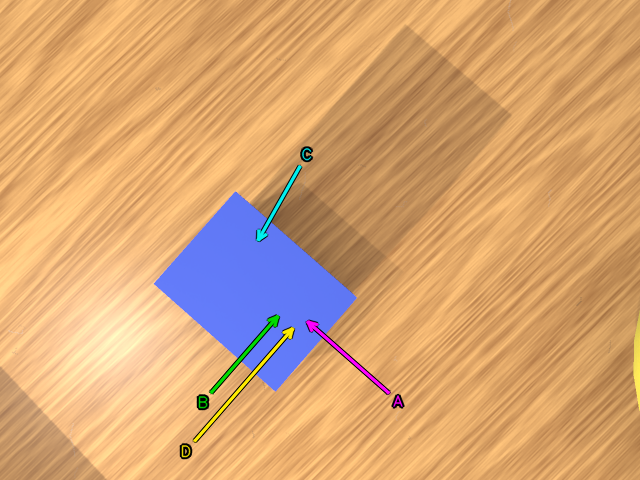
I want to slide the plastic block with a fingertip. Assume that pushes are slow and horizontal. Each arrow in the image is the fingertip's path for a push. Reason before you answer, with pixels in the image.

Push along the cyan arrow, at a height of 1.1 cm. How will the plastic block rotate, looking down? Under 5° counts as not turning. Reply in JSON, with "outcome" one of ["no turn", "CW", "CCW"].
Center of mass: [262, 287]
Path: [299, 166] to [258, 239]
Looking along the push, its line passes 1.3 cm right of the center of mass.
Pushing on the right turns it counterclockwise.
Answer: {"outcome": "CCW"}
